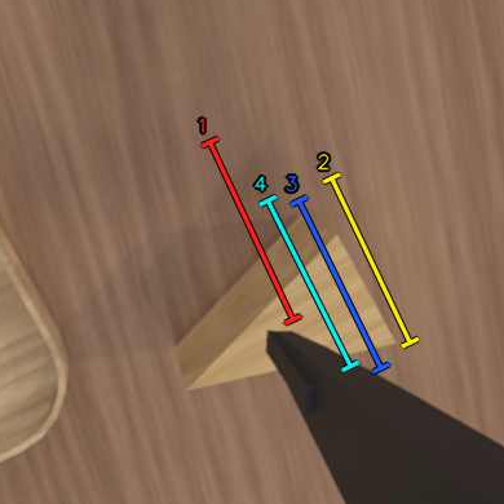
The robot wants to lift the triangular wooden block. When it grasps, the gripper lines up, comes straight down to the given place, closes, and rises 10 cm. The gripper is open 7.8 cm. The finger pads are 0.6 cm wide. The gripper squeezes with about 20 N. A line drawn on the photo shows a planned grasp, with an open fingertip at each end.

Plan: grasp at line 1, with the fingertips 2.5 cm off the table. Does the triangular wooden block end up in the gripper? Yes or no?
No
